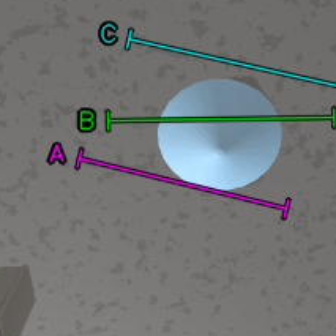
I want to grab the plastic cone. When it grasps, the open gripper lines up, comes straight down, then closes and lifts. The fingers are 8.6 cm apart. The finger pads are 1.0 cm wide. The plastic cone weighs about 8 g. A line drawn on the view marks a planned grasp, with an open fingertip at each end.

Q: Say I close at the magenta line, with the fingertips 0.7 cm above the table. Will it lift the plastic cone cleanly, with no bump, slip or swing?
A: No
